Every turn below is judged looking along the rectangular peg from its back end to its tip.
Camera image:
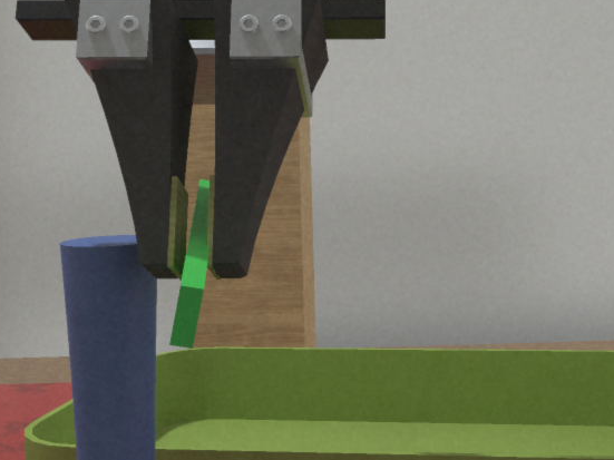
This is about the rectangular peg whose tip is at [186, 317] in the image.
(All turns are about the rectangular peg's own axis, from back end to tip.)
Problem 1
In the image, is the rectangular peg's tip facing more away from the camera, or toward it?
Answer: toward
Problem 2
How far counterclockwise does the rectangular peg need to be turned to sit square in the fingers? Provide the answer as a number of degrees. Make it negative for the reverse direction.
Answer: -13
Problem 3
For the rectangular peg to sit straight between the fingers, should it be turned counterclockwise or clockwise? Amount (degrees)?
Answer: clockwise, 13°
